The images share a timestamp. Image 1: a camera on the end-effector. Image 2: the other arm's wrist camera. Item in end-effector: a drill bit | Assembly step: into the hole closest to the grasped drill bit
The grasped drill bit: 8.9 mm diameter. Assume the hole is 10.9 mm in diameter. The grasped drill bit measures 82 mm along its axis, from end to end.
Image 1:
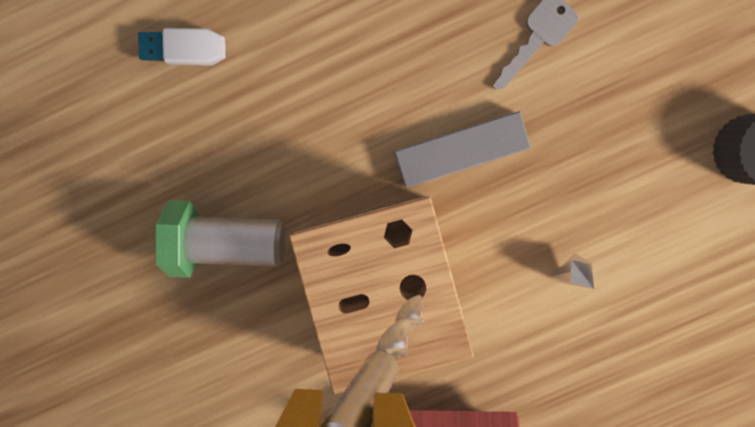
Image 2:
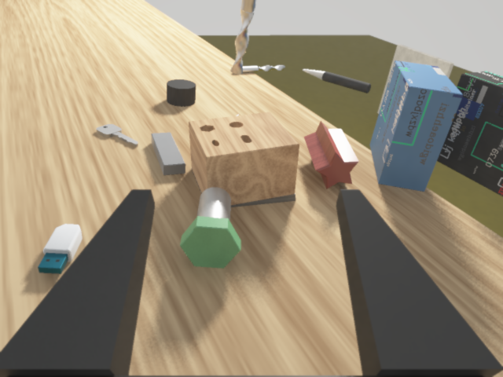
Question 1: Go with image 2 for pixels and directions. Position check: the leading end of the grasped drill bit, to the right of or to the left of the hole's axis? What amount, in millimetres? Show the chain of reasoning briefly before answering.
Leading end at (236, 72), hole at (236, 124)
Gap along the axis ≈ 40.5 mm
Pushed straight in, it lands at (236, 124)
Its miss has a component of 0.0 px right
Scale that way ≈ 1.31 px/mm
Offset = 0.0 / 1.31 = 0.0 mm
Answer: 0.0 mm
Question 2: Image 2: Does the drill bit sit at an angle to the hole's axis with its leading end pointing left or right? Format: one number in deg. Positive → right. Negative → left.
-9
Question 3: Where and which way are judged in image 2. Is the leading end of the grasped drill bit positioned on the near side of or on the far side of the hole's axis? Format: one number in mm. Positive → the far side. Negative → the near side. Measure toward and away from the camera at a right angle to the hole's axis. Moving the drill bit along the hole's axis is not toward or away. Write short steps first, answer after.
Leading end at (236, 72), hole at (236, 124)
Gap along the axis ≈ 40.5 mm
Pushed straight in, it lands at (236, 124)
Its miss has a component of 0.0 px to the near side
Scale that way ≈ 0.56 px/mm
Offset = 0.0 / 0.56 = 0.0 mm
Answer: 0.0
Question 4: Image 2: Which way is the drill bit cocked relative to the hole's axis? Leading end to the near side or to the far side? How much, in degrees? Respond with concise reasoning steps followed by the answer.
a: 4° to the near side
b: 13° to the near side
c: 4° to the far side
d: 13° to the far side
If it were straight, the drill bit would be seen about 72° from end-on
It's seen about 59° from end-on
Its rear end leans 72 - 59 = 13° to the near side, so its leading end points to the far side
Answer: d
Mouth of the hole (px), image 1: (412, 287)
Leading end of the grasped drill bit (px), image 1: (417, 307)
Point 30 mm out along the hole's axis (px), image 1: (415, 301)
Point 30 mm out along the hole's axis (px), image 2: (236, 86)
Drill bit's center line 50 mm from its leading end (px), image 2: (248, 2)
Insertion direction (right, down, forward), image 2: [-0.01, 0.83, 0.56]
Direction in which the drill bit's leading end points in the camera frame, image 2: [-0.17, 0.66, 0.73]
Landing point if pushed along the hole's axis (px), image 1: (412, 287)
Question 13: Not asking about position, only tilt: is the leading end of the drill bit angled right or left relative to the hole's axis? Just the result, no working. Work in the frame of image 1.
Right
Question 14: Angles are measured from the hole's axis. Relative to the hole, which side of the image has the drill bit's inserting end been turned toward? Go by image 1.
Right
